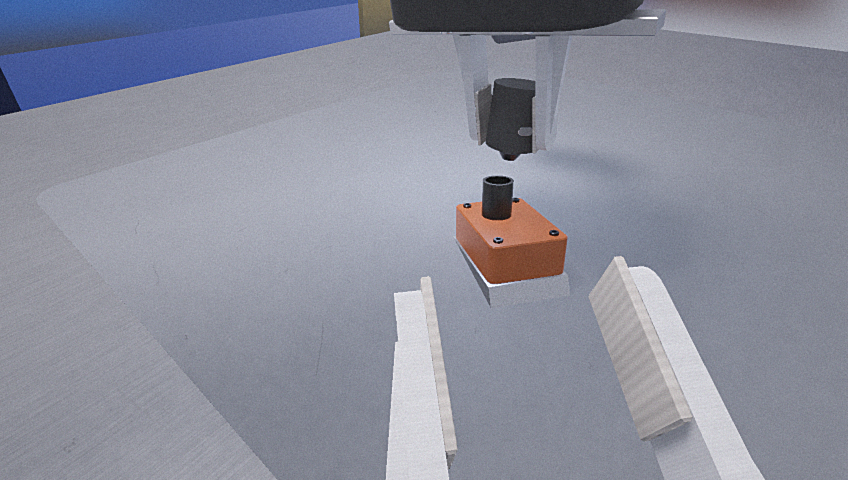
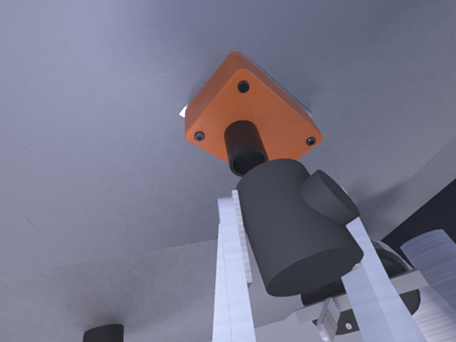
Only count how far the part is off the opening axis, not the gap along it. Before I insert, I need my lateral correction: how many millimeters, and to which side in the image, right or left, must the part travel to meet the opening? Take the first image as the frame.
5 mm, left

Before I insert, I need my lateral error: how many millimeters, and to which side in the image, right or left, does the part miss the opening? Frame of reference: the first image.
5 mm, right

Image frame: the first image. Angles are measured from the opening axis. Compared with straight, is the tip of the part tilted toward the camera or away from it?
The tip is tilted 2.7° away from the camera.

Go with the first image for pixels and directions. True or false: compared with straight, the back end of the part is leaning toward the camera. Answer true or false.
true

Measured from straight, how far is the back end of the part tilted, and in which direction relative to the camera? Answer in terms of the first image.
2.7°, toward the camera

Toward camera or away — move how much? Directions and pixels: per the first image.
3 mm toward the camera.

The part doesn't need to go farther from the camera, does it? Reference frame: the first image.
No, it doesn't.

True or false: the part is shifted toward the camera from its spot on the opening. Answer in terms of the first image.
False

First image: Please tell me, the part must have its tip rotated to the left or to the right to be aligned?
To the right.

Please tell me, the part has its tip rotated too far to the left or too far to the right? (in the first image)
Too far to the left.

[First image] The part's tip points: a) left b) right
a
